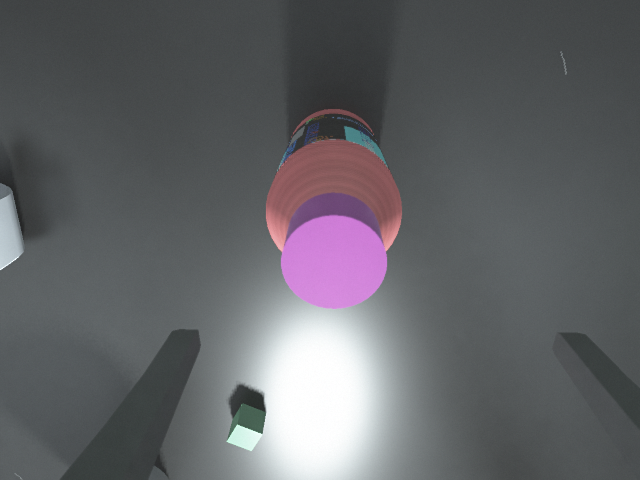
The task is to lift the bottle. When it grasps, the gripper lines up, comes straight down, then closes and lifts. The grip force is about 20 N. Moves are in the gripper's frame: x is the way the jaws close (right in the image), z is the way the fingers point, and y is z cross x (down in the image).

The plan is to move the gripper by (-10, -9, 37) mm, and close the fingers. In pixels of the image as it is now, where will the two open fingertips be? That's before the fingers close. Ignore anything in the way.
(197, 234) and (467, 235)

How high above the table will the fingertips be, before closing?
100 mm

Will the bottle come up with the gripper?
Yes.

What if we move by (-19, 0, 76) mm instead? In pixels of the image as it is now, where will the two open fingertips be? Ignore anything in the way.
(204, 215) and (411, 215)

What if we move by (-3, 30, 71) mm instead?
(249, 287) and (447, 288)

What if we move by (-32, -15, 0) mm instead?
(44, 282) and (416, 284)

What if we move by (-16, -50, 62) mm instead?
(182, 84) and (442, 82)
